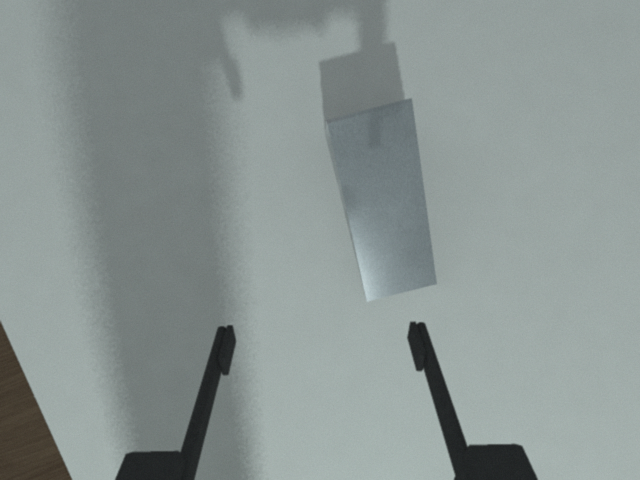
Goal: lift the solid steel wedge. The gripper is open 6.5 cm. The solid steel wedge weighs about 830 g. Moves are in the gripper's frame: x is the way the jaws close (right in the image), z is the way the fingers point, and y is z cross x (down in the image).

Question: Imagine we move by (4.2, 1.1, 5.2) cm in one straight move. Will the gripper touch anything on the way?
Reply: No
